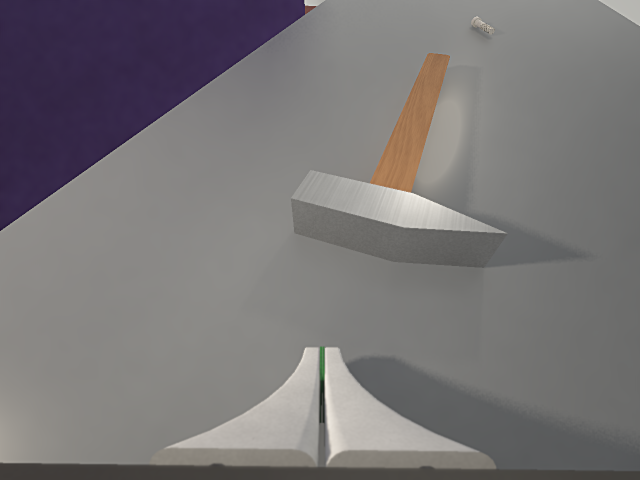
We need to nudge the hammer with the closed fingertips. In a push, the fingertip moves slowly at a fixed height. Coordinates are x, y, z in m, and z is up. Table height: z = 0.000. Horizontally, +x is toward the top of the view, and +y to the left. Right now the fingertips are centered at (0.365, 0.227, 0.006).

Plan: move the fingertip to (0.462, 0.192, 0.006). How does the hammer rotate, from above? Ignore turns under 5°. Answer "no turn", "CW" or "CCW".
no turn

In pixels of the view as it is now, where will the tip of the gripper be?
(380, 197)

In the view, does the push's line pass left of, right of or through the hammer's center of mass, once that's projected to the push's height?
Through it
